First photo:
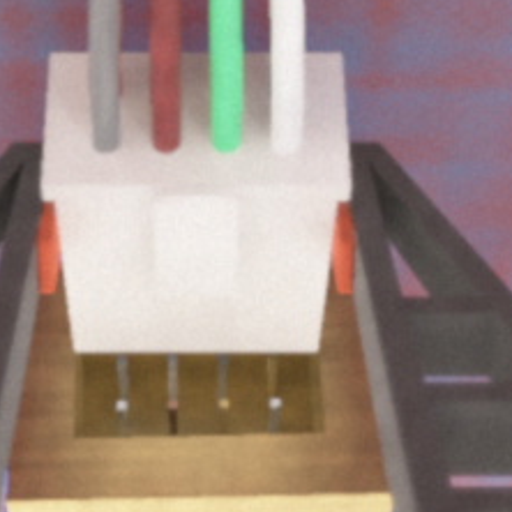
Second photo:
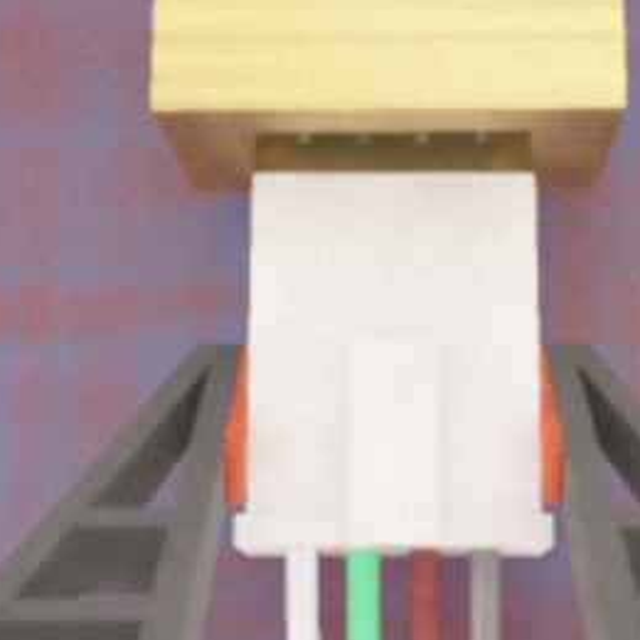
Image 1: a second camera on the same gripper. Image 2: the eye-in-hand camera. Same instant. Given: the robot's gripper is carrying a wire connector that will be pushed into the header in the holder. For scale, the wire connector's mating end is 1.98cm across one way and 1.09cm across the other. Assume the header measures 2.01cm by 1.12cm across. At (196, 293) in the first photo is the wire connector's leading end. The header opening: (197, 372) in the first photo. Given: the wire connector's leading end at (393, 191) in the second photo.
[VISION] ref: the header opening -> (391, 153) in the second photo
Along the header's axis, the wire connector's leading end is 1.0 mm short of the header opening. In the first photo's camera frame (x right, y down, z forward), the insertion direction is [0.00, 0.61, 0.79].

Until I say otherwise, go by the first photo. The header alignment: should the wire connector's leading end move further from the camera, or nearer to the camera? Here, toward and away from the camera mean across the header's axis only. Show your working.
The first photo: leading end at (196, 293), header at (197, 372)
The second photo: leading end at (393, 191), header at (391, 153)
Let g be the gap along the axis, d the offset away from the first photo's camera, and s the offset to the right in the first photo
s ≈ -0.2 mm
In the first photo it looks 6.5 mm out along the axis: 0.45 g + 0.89 d = 6.5
In the second photo it looks 2.8 mm out along the axis: 0.96 g + 0.27 d = 2.8
Solving: g = 1.0 mm, d = 6.8 mm
Answer: Nearer

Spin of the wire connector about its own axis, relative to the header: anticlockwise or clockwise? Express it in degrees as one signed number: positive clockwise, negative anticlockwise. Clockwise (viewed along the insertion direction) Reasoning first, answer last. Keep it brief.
Across its leading end, its midline runs from (77, 293) to (314, 293)
Matched to the header, that would run from (77, 295) to (313, 291)
So it's rolled about 1° clockwise
Answer: 1

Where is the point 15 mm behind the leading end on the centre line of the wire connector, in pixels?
(196, 199)

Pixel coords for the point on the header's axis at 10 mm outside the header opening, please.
(198, 312)

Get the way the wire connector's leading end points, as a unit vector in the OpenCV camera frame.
[0.00, 0.60, 0.80]

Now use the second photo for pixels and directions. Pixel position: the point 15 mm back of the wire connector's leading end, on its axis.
(393, 394)

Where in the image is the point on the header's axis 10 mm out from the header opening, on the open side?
(391, 294)

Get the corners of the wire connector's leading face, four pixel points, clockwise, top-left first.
(253, 171), (534, 171), (523, 210), (264, 210)

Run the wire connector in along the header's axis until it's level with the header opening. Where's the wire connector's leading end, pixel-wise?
(393, 178)

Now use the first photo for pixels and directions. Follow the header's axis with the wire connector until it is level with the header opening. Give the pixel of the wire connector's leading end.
(196, 299)

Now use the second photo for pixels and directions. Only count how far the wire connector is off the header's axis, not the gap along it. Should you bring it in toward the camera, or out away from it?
In toward the camera

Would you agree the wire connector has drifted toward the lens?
No
